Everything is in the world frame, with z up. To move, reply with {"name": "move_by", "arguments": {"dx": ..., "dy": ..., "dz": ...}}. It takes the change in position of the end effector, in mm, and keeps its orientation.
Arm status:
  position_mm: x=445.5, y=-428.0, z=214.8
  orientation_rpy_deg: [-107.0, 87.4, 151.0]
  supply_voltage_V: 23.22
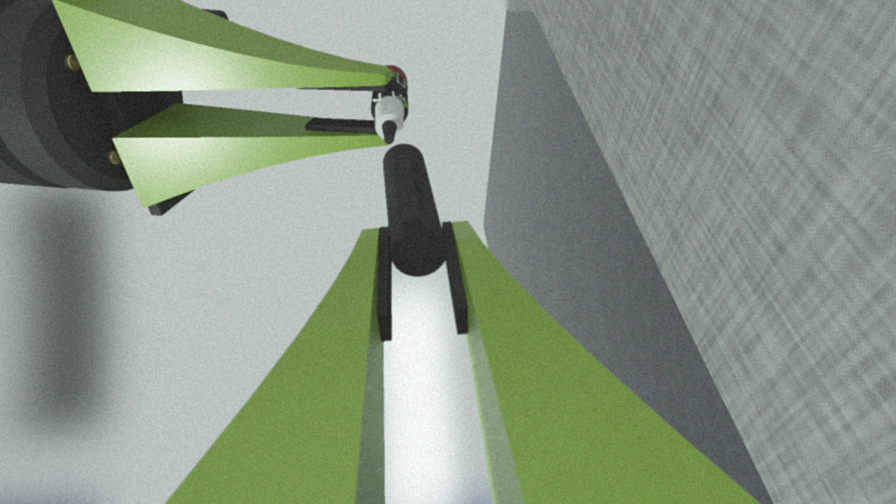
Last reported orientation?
[-107.0, 87.4, 151.0]
